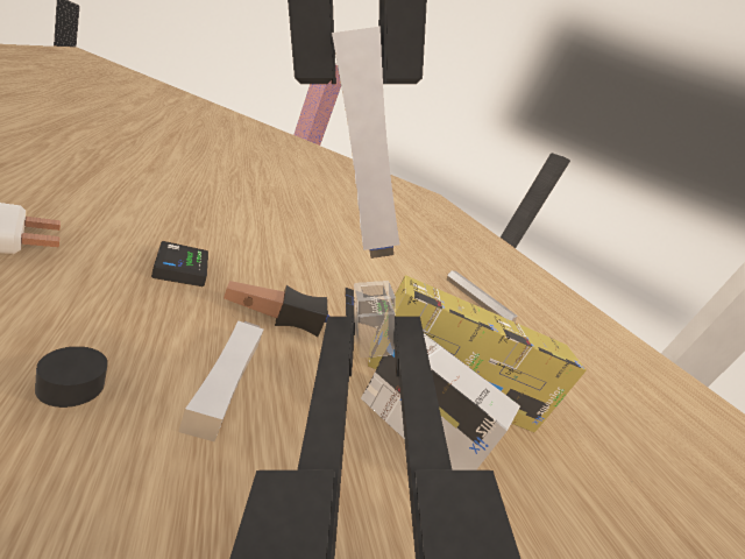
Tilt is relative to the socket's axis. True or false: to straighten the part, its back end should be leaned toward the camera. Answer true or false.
false

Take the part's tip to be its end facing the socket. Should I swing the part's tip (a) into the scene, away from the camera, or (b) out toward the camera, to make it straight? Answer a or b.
b

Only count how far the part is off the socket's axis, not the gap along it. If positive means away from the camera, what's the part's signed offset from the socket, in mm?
-3.8 mm

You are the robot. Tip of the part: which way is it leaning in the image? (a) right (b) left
a

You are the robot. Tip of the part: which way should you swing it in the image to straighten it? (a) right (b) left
b

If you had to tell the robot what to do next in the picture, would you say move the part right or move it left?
I'd say move it left.

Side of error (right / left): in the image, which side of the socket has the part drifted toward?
Right
